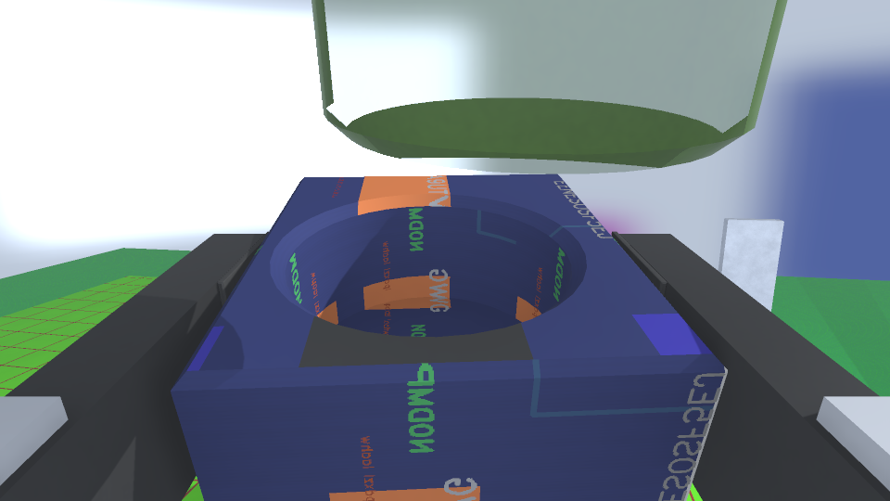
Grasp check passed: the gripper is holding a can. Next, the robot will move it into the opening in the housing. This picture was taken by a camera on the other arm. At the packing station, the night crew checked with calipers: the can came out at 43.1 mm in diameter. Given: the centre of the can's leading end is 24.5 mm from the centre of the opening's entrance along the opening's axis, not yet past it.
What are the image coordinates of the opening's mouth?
(429,245)

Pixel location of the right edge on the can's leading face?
(708,124)

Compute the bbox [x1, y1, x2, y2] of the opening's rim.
[284, 197, 572, 326]

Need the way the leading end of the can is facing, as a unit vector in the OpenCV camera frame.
[0.01, 0.90, 0.43]

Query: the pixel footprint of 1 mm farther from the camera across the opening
2.6

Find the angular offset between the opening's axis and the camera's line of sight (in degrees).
64

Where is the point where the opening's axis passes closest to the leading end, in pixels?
(428,93)

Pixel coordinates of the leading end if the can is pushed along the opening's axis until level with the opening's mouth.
(511,311)

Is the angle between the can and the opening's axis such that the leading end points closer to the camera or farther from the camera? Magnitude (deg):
1° closer

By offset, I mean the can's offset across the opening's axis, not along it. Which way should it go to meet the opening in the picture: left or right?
Left

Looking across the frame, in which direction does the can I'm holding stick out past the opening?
To the right.

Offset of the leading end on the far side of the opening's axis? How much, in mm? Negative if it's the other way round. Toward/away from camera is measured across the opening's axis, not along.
-19

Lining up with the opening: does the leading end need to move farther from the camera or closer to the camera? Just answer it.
farther

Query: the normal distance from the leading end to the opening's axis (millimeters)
23
